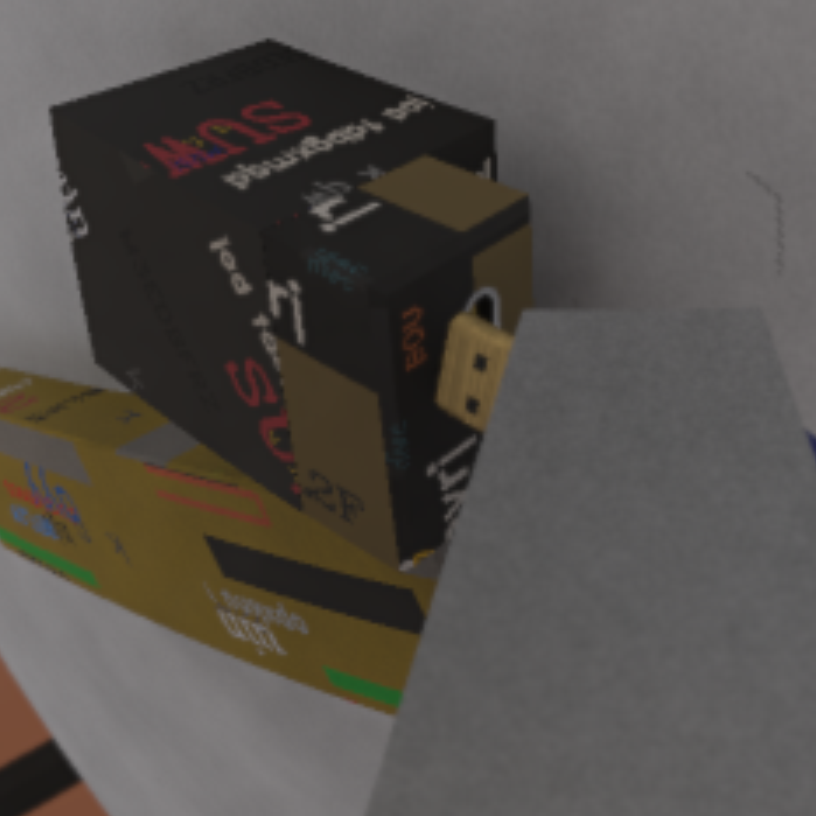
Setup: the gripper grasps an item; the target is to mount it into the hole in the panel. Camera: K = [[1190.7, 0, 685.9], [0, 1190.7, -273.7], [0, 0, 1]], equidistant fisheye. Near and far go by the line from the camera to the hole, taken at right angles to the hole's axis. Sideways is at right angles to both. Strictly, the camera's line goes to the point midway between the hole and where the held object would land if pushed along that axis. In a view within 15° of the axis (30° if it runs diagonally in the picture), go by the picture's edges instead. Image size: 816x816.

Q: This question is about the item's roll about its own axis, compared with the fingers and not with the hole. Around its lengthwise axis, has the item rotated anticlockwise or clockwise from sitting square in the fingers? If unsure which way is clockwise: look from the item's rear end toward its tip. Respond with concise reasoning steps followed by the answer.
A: Across its tip, its midline runs from (443, 404) to (460, 310)
Square in the fingers, that would run from (457, 395) to (445, 320)
So it's rolled about 23° clockwise
=> Clockwise
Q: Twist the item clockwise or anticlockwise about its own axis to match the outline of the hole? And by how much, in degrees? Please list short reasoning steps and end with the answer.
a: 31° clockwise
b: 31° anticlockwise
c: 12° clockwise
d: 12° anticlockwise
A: Across its tip, its midline runs from (443, 404) to (460, 310)
Matched to the hole, that would run from (450, 400) to (452, 315)
So it's rolled about 12° clockwise
=> d
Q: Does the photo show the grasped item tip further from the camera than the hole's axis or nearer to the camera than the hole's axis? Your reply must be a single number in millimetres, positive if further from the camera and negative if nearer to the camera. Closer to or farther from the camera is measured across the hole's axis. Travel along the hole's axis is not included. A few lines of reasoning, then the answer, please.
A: Tip at (451, 359), hole at (482, 343)
Gap along the axis ≈ 1.8 mm
Pushed straight in, it lands at (432, 349)
Its miss has a component of 42.1 px nearer to the camera
Scale that way ≈ 7.54 px/mm
Offset = 42.1 / 7.54 = 5.6 mm
=> -5.6
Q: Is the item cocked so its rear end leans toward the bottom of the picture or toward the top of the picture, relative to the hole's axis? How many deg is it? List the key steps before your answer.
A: Tip at (451, 359)
10 mm back along its center line: (565, 420)
If it were straight, that would be at (565, 410)
The difference has a component of 9.1 px toward the bottom of the picture
At about 14.22 px/mm, that's 9.1 / 14.22 = 0.6 mm
Its rear end leans asin(0.6 / 10) = 3° that way, so its tip points toward the top of the picture
=> Down, 3°
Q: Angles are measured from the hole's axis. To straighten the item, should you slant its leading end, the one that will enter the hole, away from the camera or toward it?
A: away
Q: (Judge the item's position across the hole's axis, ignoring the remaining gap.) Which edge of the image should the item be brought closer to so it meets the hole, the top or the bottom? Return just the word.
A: top
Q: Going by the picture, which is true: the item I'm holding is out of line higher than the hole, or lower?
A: lower
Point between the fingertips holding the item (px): (644, 430)
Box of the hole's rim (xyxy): [467, 294, 496, 389]
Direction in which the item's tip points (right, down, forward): [-0.85, -0.16, 0.50]
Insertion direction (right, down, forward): [-0.86, -0.07, 0.51]
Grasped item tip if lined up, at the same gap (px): (500, 351)
